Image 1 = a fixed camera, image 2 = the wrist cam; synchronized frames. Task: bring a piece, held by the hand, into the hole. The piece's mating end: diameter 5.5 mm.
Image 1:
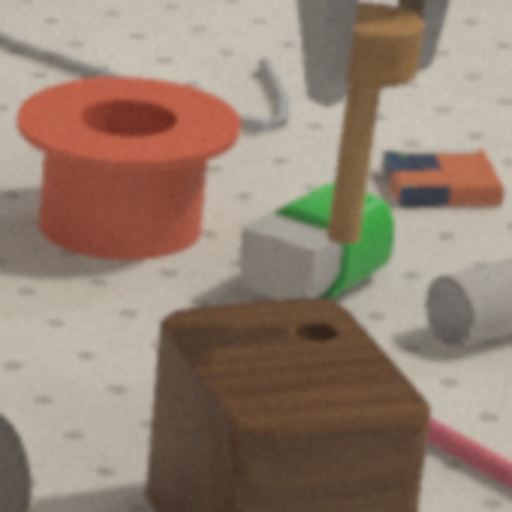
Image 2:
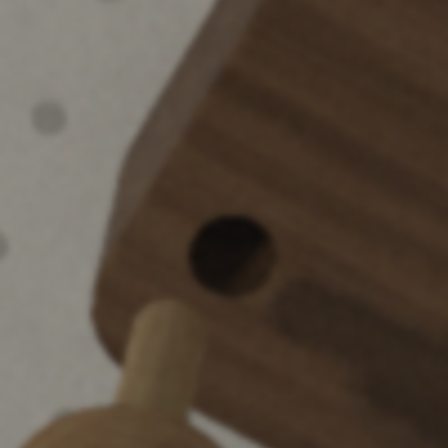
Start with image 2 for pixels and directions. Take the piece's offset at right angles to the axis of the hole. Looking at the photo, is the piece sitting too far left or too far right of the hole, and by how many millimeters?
Too far left, 4.5 mm
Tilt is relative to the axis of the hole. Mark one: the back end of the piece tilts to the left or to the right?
left
